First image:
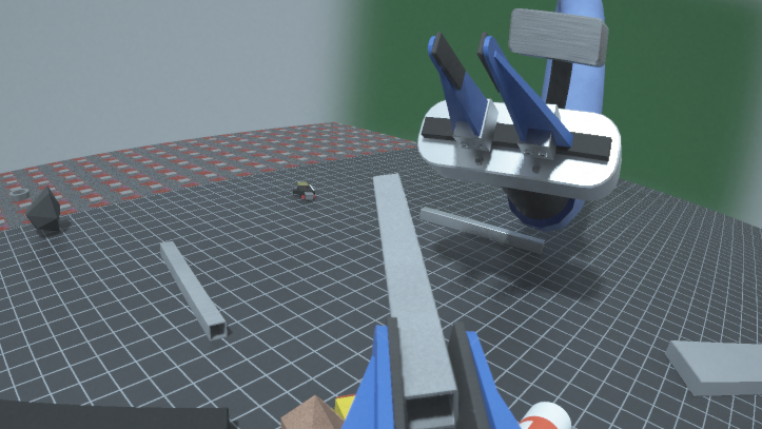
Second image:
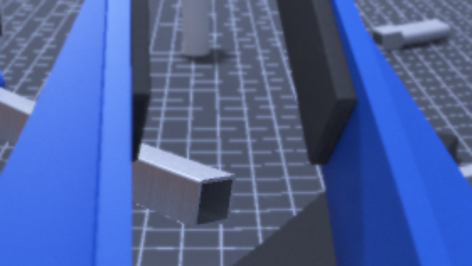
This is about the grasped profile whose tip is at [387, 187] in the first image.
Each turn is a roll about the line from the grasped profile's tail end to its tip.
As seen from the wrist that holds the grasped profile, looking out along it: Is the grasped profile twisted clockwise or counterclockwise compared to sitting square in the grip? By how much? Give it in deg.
Counterclockwise, 13 deg
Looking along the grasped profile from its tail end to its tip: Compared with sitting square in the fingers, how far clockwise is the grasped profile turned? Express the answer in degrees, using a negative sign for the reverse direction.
-13
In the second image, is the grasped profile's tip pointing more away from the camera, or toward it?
Toward
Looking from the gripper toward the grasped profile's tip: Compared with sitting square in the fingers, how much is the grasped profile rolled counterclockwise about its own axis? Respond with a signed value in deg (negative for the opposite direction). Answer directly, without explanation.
13
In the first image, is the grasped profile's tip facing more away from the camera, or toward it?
Away
